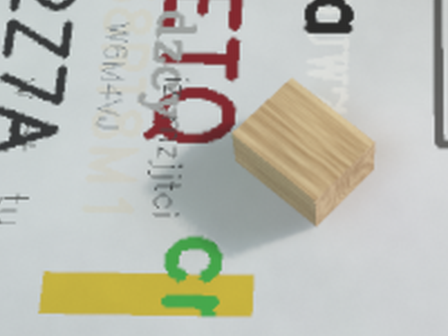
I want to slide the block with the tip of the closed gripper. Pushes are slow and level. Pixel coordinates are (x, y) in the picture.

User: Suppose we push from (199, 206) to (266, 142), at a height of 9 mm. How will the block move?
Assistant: It slides, and turns clockwise by about 40° (seen from above).
